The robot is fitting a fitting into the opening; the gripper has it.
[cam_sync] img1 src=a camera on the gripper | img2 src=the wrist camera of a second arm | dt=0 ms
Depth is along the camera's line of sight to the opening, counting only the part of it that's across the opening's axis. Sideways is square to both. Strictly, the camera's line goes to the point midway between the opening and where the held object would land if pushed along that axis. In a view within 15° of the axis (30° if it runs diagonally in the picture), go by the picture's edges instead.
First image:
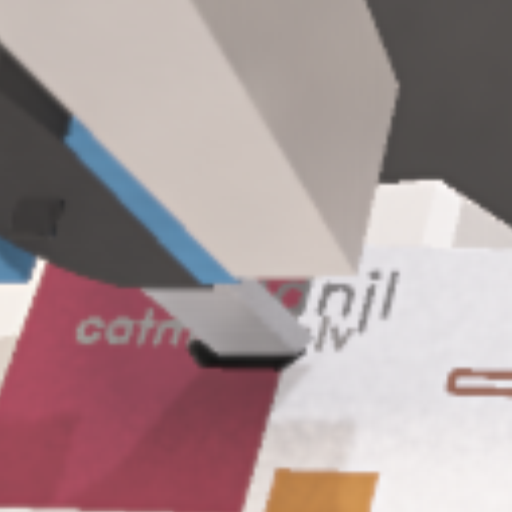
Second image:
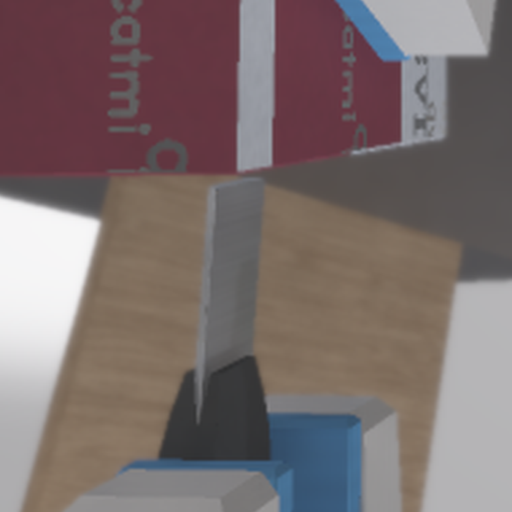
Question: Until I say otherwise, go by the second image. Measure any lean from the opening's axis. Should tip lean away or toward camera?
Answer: away

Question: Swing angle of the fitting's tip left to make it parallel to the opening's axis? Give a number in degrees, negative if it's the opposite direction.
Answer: 3

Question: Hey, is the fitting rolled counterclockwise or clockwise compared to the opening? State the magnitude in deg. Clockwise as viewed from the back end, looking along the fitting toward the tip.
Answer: 2 deg counterclockwise

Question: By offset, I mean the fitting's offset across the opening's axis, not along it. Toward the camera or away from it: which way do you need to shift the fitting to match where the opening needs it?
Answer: Toward

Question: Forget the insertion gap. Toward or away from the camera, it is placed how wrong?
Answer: Too far away from the camera
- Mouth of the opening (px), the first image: (245, 355)
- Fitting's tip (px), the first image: (259, 346)
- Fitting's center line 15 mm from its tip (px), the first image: (152, 249)
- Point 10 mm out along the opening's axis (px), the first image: (174, 284)
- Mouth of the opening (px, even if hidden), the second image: (225, 157)
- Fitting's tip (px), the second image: (234, 182)
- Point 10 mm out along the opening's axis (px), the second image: (221, 307)
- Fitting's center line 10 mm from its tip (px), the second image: (223, 328)
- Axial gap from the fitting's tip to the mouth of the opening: 2 mm
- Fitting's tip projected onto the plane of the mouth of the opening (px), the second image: (235, 156)
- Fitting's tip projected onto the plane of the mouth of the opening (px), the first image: (271, 358)
